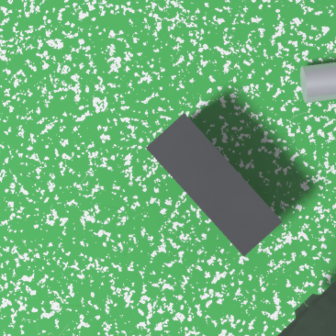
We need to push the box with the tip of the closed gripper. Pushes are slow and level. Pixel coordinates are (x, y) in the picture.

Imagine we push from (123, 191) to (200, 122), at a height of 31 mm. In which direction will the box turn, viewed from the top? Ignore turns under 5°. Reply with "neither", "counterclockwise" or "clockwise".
clockwise
